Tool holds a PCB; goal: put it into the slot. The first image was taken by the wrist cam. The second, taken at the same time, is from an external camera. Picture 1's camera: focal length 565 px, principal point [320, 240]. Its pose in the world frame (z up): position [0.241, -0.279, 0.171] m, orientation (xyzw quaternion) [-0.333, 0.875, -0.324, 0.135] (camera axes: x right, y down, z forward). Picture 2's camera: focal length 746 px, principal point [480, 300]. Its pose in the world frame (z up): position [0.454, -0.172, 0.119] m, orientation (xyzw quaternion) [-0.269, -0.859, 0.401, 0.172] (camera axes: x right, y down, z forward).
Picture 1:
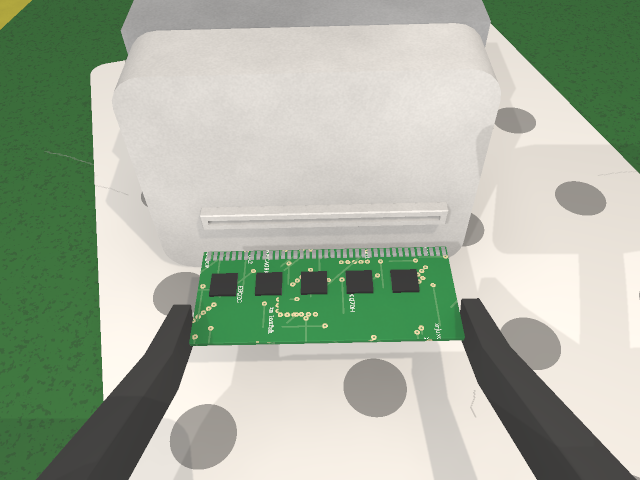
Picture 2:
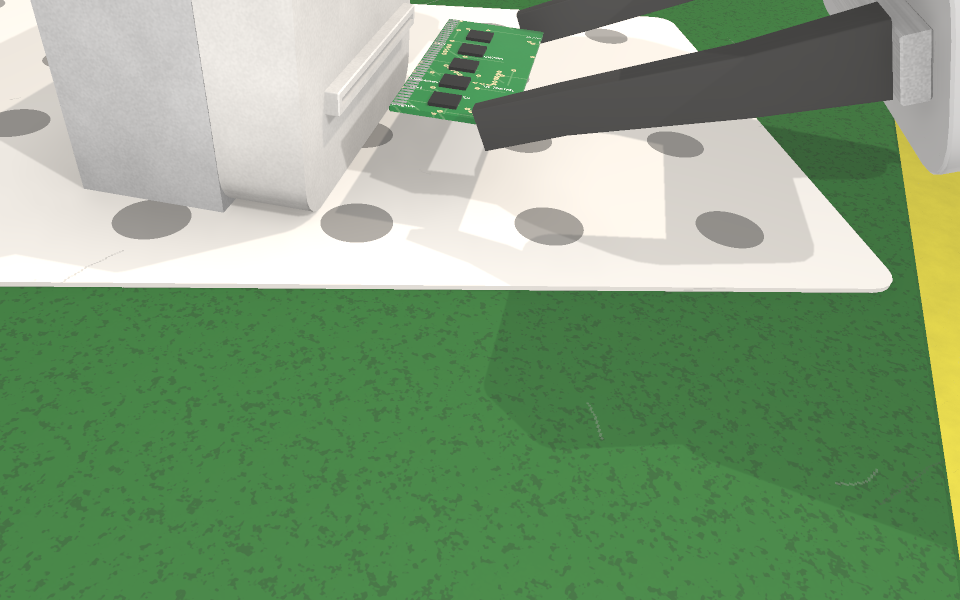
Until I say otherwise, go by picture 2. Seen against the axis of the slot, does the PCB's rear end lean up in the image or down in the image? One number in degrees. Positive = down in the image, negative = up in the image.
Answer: 0
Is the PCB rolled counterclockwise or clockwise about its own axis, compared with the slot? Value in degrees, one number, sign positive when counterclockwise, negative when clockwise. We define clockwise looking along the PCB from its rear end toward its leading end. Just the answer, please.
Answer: 0
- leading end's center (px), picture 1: [324, 250]
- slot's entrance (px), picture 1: [324, 220]
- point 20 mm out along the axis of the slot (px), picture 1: [325, 266]
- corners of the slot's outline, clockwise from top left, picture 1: [211, 221], [437, 216], [436, 220], [212, 225]
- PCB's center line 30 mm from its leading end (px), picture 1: [326, 328]
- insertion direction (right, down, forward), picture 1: [-0.01, -0.75, 0.66]
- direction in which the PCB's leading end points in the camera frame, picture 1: [-0.01, -0.75, 0.66]
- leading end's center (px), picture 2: [422, 58]
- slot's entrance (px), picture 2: [382, 53]
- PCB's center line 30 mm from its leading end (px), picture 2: [515, 72]
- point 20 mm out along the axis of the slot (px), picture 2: [442, 62]
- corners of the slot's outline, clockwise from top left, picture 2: [412, 13], [412, 20], [343, 104], [343, 96]
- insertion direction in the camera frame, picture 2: [-0.98, -0.17, 0.09]
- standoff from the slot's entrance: 13 mm
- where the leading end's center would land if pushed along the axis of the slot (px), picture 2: [382, 52]
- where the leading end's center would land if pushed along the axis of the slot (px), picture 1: [324, 220]
